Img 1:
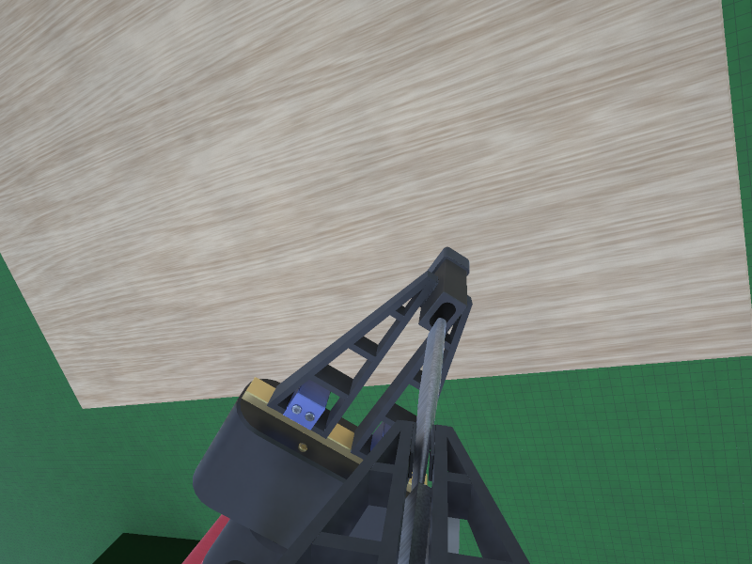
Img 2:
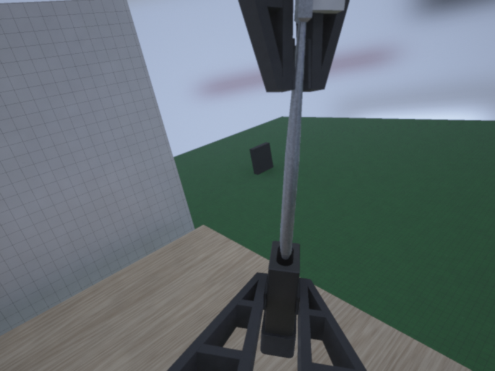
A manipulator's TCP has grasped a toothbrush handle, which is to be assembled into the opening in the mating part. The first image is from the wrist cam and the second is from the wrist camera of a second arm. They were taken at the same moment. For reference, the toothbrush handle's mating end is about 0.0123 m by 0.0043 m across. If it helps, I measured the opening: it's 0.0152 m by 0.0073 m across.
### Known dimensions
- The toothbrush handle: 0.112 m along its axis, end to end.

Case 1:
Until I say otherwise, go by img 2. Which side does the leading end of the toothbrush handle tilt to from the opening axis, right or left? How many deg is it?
0.5° right
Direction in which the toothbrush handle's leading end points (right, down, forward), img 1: [0.18, -0.45, 0.87]
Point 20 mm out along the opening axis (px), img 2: x=288, y=214
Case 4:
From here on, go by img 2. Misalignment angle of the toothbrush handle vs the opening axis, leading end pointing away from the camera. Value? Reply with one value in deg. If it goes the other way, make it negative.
1.4
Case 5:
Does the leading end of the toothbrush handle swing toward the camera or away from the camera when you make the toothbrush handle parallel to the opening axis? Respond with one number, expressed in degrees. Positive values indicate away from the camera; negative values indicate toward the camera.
-1.4
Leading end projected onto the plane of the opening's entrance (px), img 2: x=284, y=259
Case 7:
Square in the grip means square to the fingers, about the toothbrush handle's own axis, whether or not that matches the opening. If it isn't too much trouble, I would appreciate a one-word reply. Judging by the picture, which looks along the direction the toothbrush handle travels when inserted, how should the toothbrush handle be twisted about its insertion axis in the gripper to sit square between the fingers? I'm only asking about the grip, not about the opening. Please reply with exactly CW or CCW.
CCW
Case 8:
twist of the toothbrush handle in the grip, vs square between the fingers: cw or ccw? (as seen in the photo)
cw
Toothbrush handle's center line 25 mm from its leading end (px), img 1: x=433, y=358
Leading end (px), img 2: x=284, y=253
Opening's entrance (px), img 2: x=285, y=255
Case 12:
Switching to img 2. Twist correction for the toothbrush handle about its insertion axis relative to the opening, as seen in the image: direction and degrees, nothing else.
clockwise 7.1°
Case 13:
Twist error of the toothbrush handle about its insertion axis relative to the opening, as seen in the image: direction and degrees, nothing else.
counterclockwise 7.1°
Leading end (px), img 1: x=437, y=324
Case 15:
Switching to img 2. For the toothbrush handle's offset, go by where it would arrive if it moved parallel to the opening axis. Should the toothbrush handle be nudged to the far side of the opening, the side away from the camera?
Yes
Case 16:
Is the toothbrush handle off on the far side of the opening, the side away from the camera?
No
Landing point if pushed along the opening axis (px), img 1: x=437, y=320
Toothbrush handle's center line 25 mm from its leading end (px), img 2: x=288, y=201
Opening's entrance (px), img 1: x=442, y=315
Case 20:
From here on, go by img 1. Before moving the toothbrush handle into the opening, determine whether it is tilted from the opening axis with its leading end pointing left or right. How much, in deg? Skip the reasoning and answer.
1.1° right
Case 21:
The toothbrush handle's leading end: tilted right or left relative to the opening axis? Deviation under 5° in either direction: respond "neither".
neither
